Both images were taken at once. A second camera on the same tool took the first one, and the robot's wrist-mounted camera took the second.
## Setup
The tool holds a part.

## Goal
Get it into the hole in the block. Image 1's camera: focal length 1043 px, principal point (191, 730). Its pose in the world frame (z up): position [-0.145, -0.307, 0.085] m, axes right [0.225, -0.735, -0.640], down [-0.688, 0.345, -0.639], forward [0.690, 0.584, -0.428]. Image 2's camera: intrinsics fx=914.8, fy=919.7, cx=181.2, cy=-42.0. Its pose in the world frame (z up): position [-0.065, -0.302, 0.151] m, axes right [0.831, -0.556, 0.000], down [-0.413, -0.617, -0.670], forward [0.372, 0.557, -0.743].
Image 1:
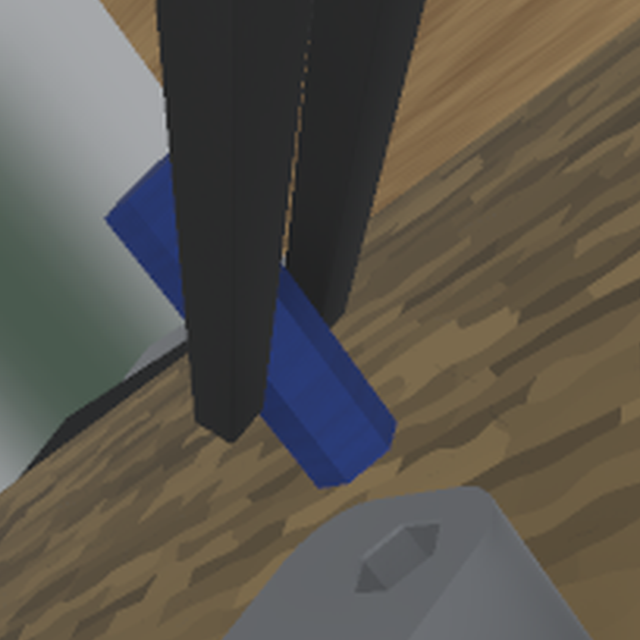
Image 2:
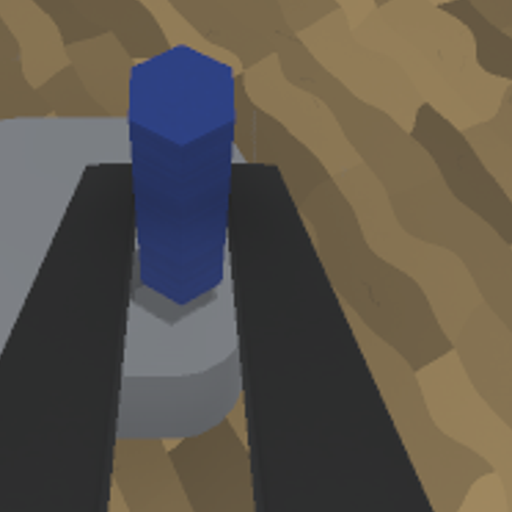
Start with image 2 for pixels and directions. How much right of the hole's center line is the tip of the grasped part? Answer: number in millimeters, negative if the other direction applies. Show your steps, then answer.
Tip at (181, 260), hole at (171, 273)
Gap along the axis ≈ 14.2 mm
Pushed straight in, it lands at (181, 305)
Its miss has a component of 9.8 px right
Scale that way ≈ 7.35 px/mm
Offset = 9.8 / 7.35 = 1.3 mm
Final answer: 1.3
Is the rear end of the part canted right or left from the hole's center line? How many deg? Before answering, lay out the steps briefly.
Tip at (181, 260)
30 mm back along its center line: (181, 130)
If it were straight, that would be at (181, 130)
The difference has a component of 0.0 px right
At about 10.14 px/mm, that's 0.0 / 10.14 = 0.0 mm
Its rear end leans asin(0.0 / 30) = 0° that way
Final answer: 0°
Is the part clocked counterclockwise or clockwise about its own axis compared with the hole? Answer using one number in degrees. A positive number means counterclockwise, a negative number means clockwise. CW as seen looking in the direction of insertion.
0
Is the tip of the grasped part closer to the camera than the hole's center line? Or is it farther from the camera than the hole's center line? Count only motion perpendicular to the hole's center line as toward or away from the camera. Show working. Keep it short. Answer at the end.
Image 2: tip at (181, 260), hole at (171, 273)
Image 1: tip at (357, 456), hole at (395, 555)
Let g be the gap along the axis, d the offset away from image 2's camera, and s the offset to the right in image 2
s ≈ 1.3 mm
In image 2 it looks 1.5 mm out along the axis: 0.39 g + 0.92 d - 0.01 s = 1.5
In image 1 it looks 11.5 mm out along the axis: 0.9 g + 0.36 d + 0.23 s = 11.5
Solving: g = 14.2 mm, d = -4.4 mm
Final answer: closer
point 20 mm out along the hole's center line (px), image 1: (297, 431)
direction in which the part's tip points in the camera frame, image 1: [0.64, 0.64, 0.43]
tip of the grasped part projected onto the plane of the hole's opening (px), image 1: (425, 545)
